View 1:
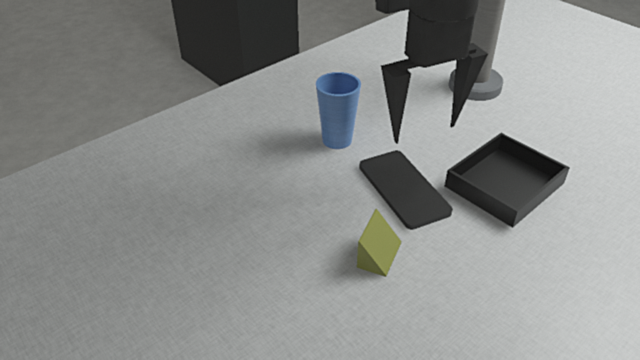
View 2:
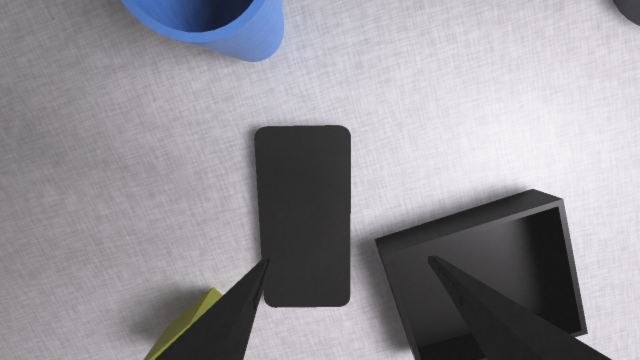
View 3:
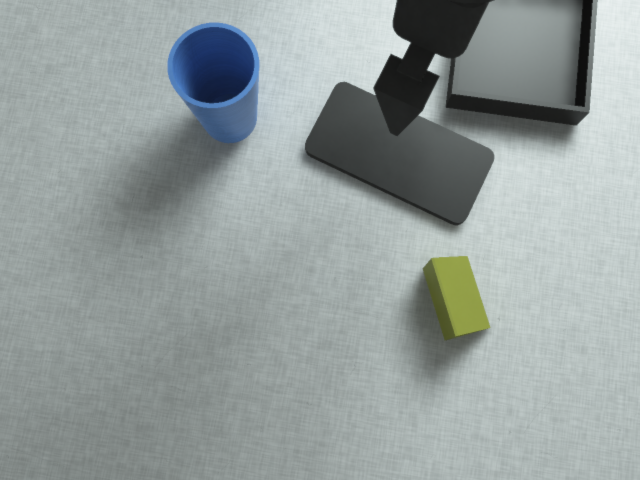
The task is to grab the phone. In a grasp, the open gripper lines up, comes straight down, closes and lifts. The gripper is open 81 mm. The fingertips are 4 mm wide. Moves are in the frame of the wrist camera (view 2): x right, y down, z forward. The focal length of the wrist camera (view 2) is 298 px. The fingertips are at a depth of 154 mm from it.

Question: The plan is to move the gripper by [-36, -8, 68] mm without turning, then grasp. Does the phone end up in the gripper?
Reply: No
